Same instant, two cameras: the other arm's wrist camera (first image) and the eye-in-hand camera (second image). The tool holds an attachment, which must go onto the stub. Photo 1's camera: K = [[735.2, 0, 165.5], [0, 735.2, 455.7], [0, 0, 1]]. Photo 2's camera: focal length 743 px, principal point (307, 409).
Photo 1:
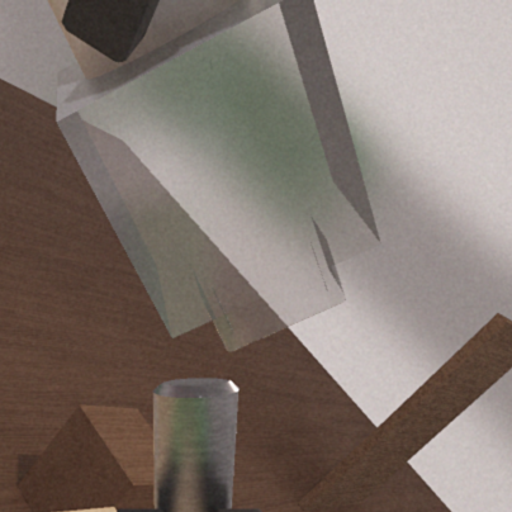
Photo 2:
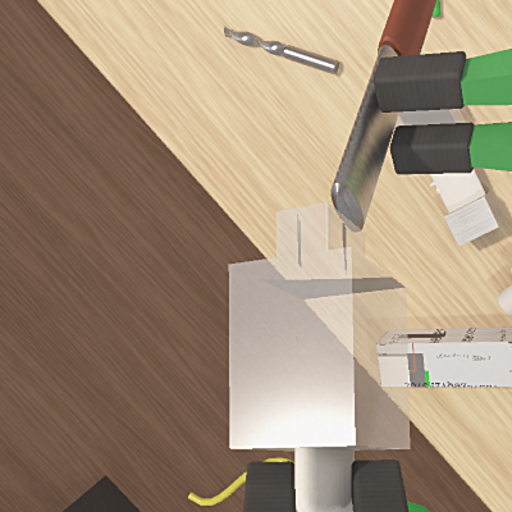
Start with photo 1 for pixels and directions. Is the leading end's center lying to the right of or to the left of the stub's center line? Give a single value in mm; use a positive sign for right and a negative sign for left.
14

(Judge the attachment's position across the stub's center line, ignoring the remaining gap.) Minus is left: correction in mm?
-14 mm

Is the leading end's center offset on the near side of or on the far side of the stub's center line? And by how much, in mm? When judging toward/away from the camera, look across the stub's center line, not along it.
near side, 1 mm

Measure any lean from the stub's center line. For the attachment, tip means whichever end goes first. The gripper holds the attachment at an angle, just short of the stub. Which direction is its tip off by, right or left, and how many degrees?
Right, 23 degrees

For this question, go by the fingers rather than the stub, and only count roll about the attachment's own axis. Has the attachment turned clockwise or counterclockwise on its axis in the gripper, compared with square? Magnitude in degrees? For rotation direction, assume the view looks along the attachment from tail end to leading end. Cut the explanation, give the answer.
counterclockwise, 25°

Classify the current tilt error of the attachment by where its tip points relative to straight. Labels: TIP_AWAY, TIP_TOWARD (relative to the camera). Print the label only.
TIP_AWAY

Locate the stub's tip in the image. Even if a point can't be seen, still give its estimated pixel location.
(196, 382)

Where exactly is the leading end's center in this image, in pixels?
(279, 311)

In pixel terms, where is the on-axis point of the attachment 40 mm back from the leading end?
(184, 76)

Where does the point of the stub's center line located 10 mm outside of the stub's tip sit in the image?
(197, 330)

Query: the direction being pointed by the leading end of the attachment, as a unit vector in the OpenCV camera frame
[0.41, 0.66, 0.62]

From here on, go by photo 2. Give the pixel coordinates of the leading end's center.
(322, 222)

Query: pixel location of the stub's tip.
(345, 213)

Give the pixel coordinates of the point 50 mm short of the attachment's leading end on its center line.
(326, 472)

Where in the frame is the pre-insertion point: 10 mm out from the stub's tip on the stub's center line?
(334, 248)

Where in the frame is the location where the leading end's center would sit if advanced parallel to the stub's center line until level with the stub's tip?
(341, 168)

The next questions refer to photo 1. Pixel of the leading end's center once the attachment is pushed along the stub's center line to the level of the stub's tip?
(272, 388)

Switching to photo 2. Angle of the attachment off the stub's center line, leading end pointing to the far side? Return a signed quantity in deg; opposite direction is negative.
-18

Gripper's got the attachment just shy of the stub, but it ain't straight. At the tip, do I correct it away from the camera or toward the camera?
Away
